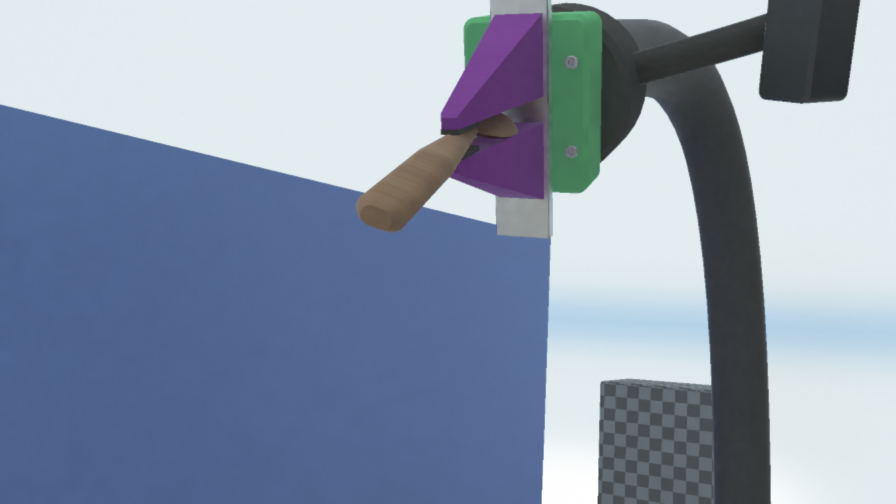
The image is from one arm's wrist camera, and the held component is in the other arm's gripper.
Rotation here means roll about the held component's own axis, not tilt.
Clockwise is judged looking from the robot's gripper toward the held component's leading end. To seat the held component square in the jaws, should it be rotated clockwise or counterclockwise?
Clockwise
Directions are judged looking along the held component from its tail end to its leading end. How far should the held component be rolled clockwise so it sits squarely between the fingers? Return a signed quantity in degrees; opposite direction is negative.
21
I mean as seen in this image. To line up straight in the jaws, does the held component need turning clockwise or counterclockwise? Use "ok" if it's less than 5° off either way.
Counterclockwise
